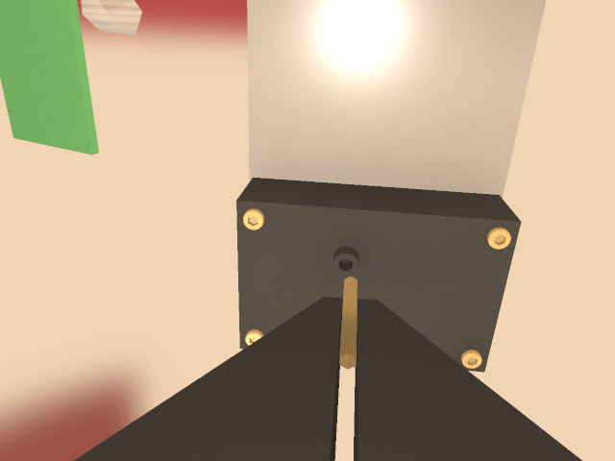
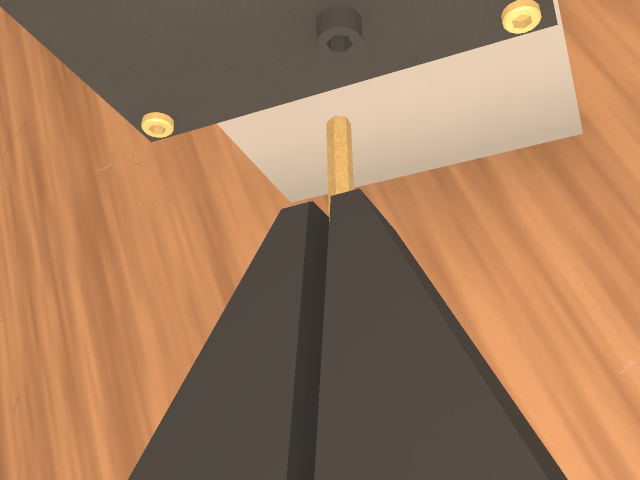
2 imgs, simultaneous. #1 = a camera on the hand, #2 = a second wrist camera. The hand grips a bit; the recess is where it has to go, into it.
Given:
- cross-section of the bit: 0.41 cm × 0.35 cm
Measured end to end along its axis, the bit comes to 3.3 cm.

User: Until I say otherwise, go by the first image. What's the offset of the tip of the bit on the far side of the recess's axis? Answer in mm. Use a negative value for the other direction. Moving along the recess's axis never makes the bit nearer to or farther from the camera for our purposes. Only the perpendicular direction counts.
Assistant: -2.3
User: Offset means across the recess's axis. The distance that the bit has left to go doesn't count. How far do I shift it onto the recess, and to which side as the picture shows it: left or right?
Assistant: 1.7 mm to the left
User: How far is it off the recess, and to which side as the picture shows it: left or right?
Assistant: 1.7 mm to the right
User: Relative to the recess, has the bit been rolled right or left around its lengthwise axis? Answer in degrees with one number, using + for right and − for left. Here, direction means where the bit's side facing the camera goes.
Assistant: -3
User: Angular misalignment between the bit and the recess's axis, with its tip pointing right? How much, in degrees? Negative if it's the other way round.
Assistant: 0
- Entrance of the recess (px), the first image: (345, 264)
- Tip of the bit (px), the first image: (350, 282)
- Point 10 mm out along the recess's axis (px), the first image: (344, 281)
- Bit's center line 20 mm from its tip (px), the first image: (349, 325)
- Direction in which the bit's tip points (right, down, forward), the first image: [0.09, -0.40, 0.91]
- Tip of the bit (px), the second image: (338, 121)
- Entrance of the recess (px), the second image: (339, 43)
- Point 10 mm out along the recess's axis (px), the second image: (341, 90)
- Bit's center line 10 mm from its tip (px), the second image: (340, 173)
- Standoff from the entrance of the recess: 14.2 mm
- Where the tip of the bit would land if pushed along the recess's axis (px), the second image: (336, 55)
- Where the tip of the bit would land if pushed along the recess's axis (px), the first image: (351, 258)
